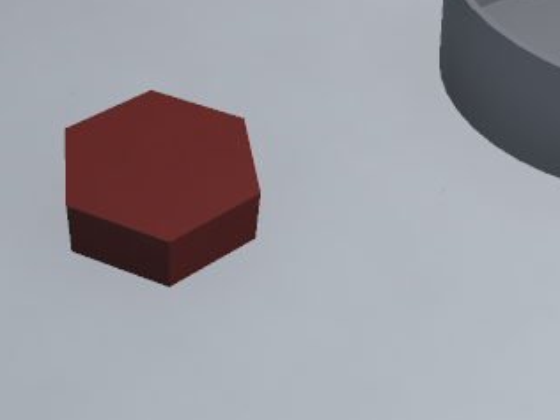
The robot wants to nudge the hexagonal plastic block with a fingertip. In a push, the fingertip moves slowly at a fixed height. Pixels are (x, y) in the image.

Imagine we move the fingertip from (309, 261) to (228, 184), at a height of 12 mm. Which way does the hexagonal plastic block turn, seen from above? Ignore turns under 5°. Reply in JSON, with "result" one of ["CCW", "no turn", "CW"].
{"result": "CCW"}
